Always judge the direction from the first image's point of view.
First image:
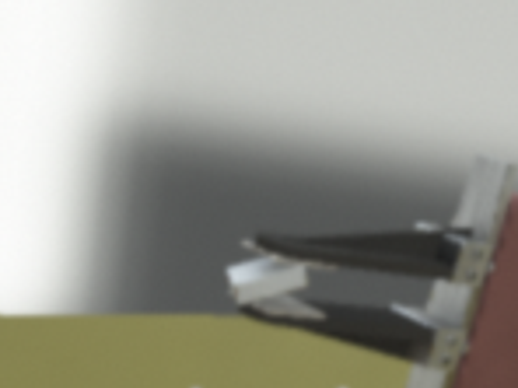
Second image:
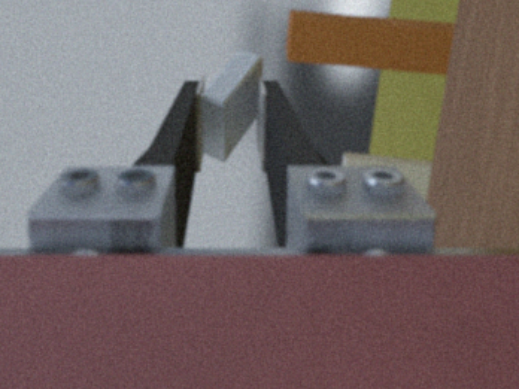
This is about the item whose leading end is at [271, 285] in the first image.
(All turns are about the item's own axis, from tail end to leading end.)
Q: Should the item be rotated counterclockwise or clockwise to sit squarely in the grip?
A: Clockwise
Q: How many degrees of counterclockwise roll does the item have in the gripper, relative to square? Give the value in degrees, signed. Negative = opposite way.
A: 29
